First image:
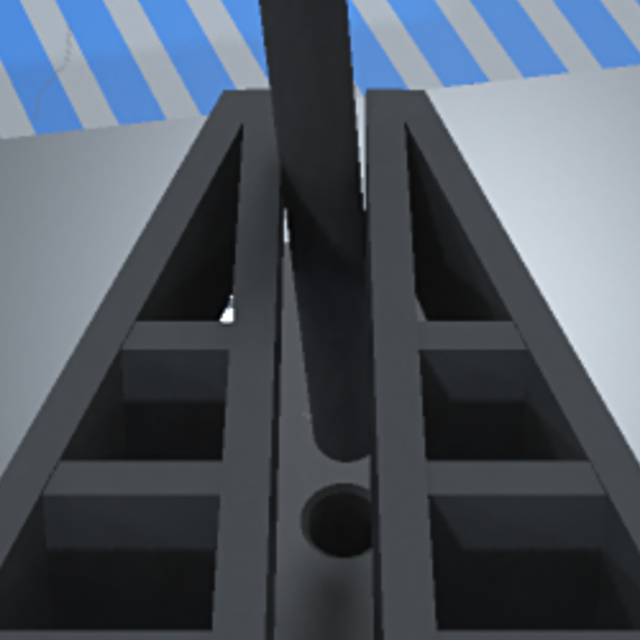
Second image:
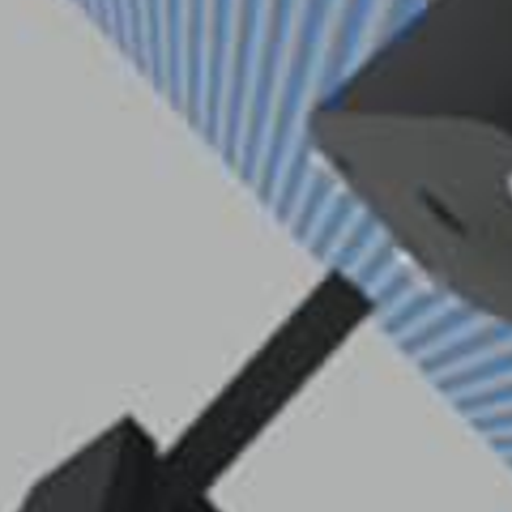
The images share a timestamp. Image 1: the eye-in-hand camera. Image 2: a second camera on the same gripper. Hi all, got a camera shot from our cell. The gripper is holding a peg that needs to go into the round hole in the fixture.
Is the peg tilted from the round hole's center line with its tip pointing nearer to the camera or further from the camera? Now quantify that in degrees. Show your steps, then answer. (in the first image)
If it were straight, the peg would be seen about 34° from end-on
It's seen about 30° from end-on
Its tail end leans 34 - 30 = 4° nearer to the camera, so its tip points further from the camera
Answer: 4° further
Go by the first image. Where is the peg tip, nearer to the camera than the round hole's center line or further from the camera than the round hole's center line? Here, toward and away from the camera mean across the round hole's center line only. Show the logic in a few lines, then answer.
The first image: tip at [347, 431], round hole at [344, 521]
The second image: tip at [353, 288], round hole at [444, 217]
Let g be the gap along the axis, d the offset away from the first image's camera, and s the offset to the right in the first image
s ≈ 0.1 mm
In the first image it looks 5.2 mm out along the axis: 0.53 g + 0.85 d = 5.2
In the second image it looks 7.8 mm out along the axis: 0.98 g + 0.17 d - 0.08 s = 7.8
Solving: g = 7.7 mm, d = 1.3 mm
Answer: further
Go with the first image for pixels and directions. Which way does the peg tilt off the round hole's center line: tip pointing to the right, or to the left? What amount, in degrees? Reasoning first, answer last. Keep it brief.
Tip at [347, 431]
30 mm back along its center line: [316, 125]
If it were straight, that would be at [351, 90]
The difference has a component of 35.0 px to the left
At about 19.78 px/mm, that's 35.0 / 19.78 = 1.8 mm
Its tail end leans asin(1.8 / 30) = 3° that way, so its tip points to the right
Answer: 3° right
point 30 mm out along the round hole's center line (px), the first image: [347, 208]
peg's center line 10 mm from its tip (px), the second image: [256, 394]
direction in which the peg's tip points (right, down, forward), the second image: [0.68, -0.74, 0.05]
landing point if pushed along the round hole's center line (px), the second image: [435, 212]
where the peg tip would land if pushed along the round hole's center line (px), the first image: [346, 503]
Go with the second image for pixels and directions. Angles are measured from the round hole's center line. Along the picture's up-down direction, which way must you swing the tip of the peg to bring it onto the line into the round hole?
Downward
